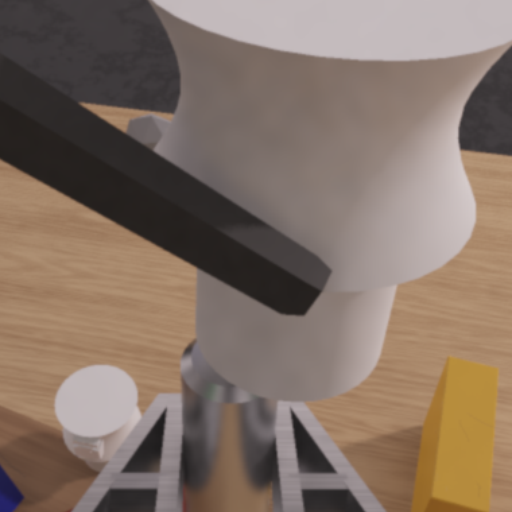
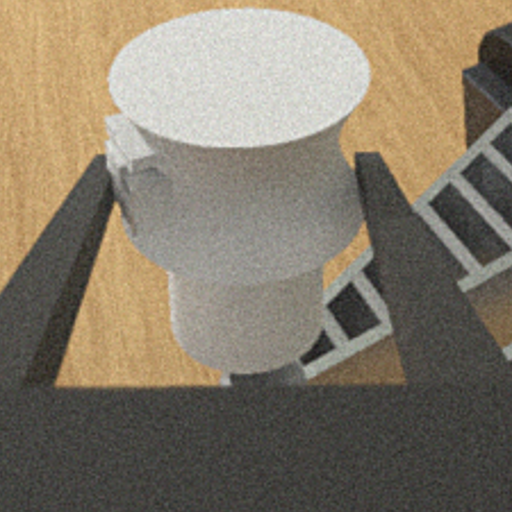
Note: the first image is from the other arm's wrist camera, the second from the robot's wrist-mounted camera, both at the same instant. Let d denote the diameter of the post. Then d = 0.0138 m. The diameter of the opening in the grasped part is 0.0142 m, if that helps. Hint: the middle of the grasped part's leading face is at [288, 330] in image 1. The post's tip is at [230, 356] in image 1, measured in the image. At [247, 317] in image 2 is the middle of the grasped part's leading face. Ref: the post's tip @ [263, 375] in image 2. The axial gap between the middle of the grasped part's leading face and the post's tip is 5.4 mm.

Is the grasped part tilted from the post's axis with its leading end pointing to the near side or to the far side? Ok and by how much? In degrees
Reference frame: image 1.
0°

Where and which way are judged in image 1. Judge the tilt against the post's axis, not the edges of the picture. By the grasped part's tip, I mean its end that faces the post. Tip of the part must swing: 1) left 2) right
2
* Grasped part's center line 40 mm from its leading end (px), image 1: [326, 42]
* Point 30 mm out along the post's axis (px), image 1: [235, 170]
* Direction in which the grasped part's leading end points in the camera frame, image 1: [-0.06, 0.80, 0.60]
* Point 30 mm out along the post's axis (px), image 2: [263, 228]
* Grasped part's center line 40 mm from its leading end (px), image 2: [240, 109]
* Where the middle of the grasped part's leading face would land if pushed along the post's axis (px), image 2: [247, 342]
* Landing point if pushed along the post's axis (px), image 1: [285, 359]
